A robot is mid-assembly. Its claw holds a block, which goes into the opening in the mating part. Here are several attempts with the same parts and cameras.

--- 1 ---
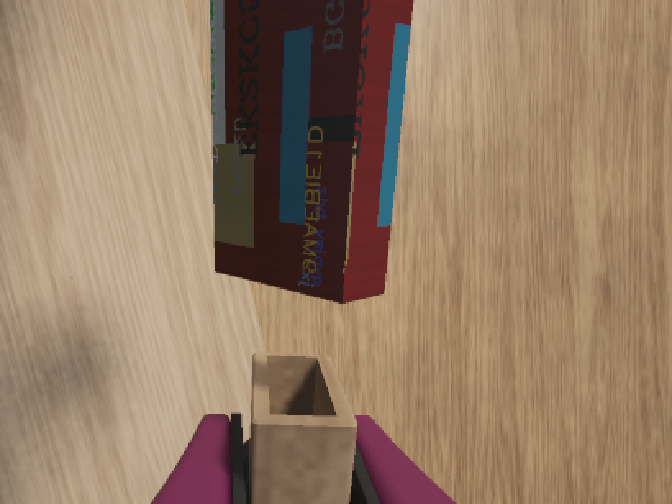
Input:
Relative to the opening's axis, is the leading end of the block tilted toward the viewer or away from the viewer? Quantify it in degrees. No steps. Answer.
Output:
3 deg away
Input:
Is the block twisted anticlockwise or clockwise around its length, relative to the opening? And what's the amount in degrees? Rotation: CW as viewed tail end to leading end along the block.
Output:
41 deg anticlockwise

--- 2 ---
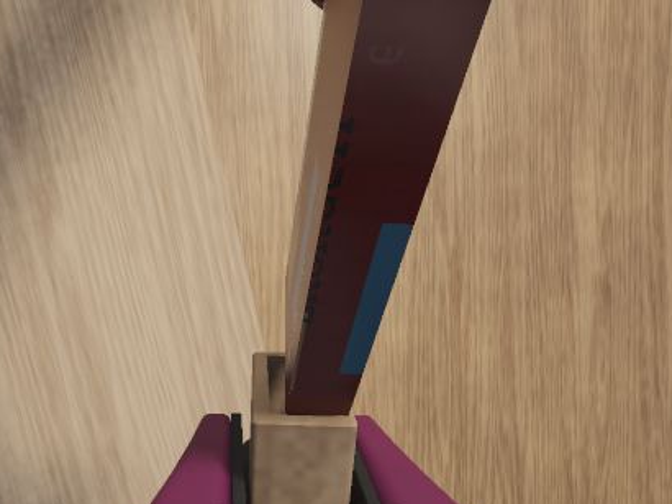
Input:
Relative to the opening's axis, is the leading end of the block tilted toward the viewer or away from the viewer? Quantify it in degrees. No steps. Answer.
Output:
31 deg away
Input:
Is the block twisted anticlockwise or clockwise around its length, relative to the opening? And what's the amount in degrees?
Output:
0 deg

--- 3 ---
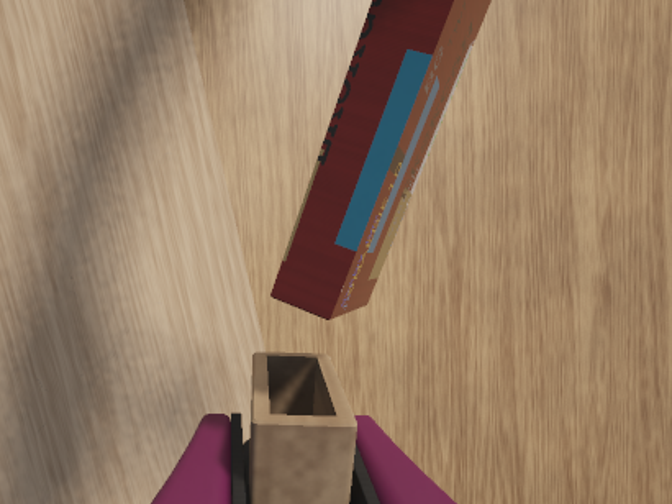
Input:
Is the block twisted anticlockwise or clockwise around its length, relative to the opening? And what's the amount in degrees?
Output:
22 deg clockwise

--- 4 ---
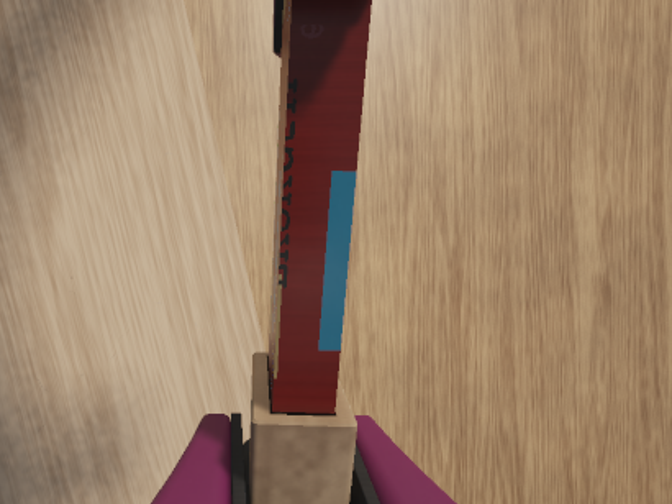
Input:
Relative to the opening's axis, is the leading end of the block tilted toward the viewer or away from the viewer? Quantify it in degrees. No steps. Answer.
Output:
0 deg
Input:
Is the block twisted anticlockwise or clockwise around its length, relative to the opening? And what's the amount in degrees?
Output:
0 deg

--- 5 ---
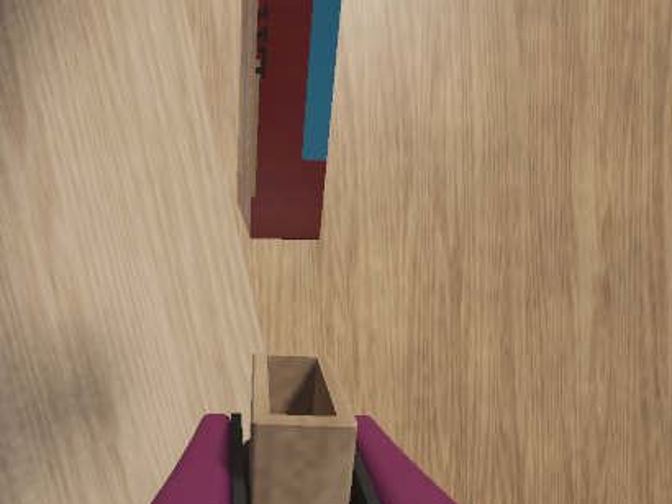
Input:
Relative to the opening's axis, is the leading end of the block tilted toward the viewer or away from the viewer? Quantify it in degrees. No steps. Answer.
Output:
7 deg away
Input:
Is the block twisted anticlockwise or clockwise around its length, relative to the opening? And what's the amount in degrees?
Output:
6 deg anticlockwise

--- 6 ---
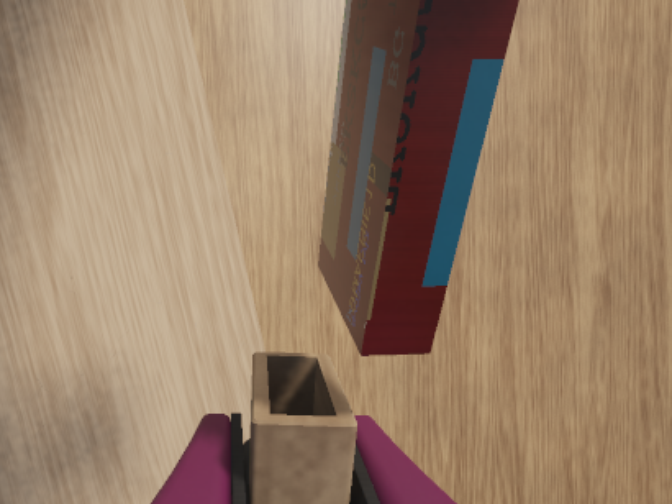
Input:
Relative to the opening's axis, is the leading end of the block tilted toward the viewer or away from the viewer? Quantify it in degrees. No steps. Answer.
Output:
15 deg away
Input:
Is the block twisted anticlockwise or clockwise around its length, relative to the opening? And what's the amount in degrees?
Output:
6 deg anticlockwise

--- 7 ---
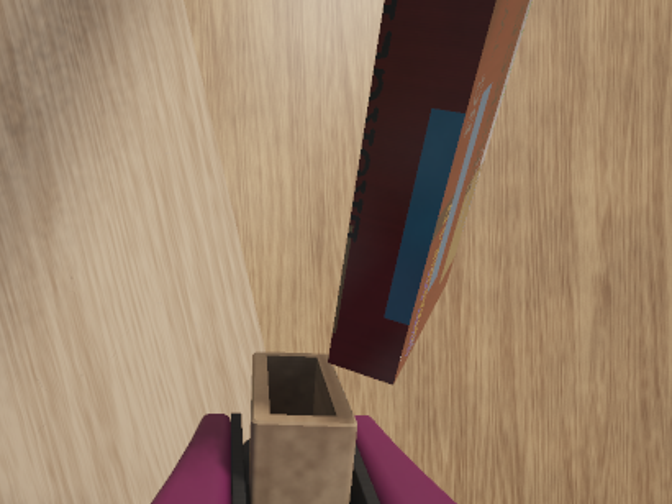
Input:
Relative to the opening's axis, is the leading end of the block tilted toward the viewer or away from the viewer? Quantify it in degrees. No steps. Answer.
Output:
21 deg away
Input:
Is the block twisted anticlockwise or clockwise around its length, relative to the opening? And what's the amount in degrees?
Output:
27 deg clockwise
